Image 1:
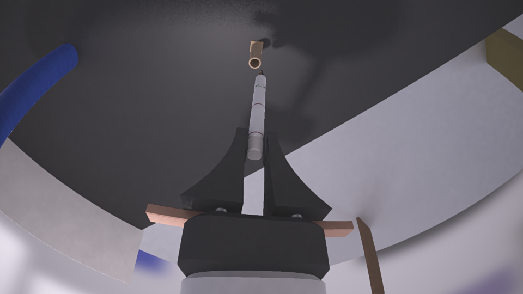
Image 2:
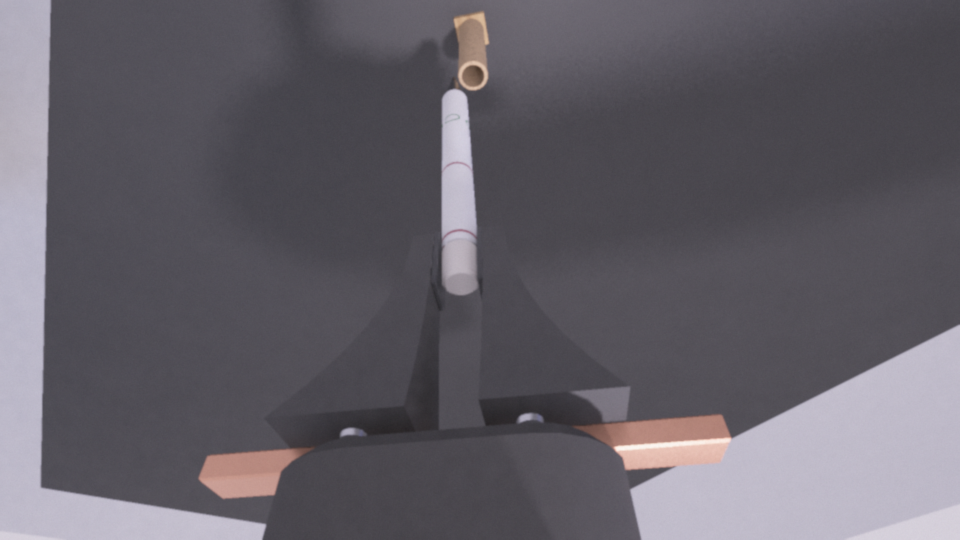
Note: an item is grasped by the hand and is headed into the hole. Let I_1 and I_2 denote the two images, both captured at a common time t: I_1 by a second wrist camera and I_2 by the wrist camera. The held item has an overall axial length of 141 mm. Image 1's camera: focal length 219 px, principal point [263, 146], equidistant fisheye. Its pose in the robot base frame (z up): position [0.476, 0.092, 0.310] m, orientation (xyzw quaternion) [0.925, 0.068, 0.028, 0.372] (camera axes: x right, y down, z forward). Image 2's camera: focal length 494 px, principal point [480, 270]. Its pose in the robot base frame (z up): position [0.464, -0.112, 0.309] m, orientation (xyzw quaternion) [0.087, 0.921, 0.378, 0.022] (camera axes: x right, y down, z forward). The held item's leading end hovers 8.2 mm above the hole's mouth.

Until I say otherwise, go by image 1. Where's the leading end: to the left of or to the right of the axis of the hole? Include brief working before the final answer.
Leading end at [261, 70], hole at [254, 63]
Gap along the axis ≈ 8.2 mm
Pushed straight in, it lands at [261, 67]
Its miss has a component of 7.0 px to the right
Scale that way ≈ 0.83 px/mm
Offset = 7.0 / 0.83 = 8.4 mm
=> right

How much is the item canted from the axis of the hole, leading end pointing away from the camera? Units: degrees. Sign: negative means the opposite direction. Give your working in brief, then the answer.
Leading end at [261, 70]
50 mm back along its center line: [259, 89]
If it were straight, that would be at [261, 90]
The difference has a component of 0.5 px nearer to the camera
At about 0.88 px/mm, that's 0.5 / 0.88 = 0.6 mm
Its rear end leans asin(0.6 / 50) = 1° that way, so its leading end points further from the camera
=> 1

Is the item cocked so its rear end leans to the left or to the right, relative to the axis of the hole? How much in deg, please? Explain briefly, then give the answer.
Leading end at [261, 70]
50 mm back along its center line: [259, 89]
If it were straight, that would be at [261, 90]
The difference has a component of 1.3 px to the left
At about 1.01 px/mm, that's 1.3 / 1.01 = 1.3 mm
Its rear end leans asin(1.3 / 50) = 1° that way, so its leading end points to the right
=> left, 1°

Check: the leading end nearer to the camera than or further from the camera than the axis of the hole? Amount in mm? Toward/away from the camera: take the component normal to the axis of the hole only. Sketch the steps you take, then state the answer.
Image 1: leading end at [261, 70], hole at [254, 63]
Image 2: leading end at [453, 77], hole at [473, 76]
Let g be the gap along the axis, d the offset away from image 1's camera, and s the offset to the right in image 1
s ≈ 8.4 mm
In image 1 it looks 7.7 mm out along the axis: 0.37 g + 0.93 d - 0.04 s = 7.7
In image 2 it looks 0.3 mm out along the axis: 0.39 g - 0.89 d + 0.22 s = 0.3
Solving: g = 8.3 mm, d = 5.4 mm
=> further, 5.4 mm
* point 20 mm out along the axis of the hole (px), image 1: [254, 69]
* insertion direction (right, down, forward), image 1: [0.00, -0.69, 0.72]
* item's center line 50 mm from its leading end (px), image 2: [455, 128]
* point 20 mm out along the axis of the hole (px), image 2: [473, 93]
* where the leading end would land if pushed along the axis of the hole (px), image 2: [454, 70]
